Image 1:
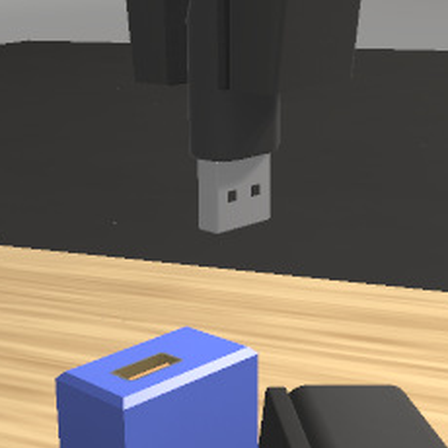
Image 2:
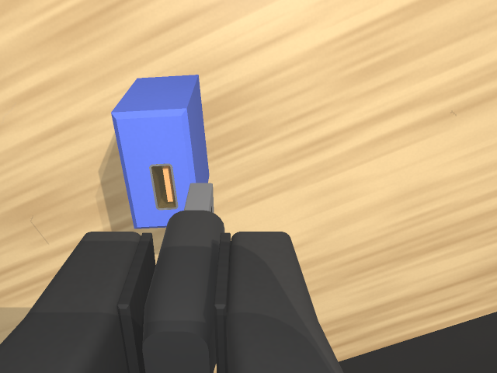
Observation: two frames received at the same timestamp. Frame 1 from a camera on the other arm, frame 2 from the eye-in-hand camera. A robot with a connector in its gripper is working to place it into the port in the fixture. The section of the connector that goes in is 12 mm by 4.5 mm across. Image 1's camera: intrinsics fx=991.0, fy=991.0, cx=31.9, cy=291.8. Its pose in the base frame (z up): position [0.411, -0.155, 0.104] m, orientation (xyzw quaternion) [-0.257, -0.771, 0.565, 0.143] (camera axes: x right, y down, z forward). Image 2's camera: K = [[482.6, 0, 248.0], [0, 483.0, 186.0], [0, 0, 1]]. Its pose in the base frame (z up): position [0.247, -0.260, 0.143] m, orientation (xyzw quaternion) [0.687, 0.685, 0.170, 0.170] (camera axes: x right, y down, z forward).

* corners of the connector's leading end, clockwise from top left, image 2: [189, 182], [212, 182], [214, 233], [193, 233]
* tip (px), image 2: [202, 209]
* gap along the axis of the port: 26.8 mm
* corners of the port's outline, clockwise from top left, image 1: [112, 372], [162, 353], [181, 360], [130, 380]
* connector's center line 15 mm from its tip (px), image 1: [234, 134]
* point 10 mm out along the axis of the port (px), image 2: [157, 206]
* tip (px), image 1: [234, 224]
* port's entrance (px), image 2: [164, 187]
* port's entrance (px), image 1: [146, 366]
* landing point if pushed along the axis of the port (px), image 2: [211, 154]
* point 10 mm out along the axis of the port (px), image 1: [145, 314]
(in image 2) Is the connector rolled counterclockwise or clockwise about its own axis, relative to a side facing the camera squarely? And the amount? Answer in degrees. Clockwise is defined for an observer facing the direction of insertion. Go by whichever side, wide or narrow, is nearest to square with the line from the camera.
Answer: 11° counterclockwise
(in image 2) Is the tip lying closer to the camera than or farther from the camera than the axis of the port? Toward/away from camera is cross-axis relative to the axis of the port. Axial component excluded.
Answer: closer
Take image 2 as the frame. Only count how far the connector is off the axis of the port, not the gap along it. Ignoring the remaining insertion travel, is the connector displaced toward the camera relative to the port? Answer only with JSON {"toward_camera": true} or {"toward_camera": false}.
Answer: {"toward_camera": true}
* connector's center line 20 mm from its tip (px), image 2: [192, 270]
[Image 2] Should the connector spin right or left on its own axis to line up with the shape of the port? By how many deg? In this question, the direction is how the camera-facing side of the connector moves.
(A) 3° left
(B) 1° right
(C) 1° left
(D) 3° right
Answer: A
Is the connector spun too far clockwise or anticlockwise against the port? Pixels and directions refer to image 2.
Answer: clockwise
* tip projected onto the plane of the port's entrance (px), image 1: [235, 373]
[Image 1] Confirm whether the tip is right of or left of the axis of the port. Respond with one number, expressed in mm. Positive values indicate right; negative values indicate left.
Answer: 15.4
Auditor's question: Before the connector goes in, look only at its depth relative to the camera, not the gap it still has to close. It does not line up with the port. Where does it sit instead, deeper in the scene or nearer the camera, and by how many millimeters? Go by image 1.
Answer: Nearer the camera, 3.3 mm
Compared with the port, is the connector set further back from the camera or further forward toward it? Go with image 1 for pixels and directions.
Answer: Further forward
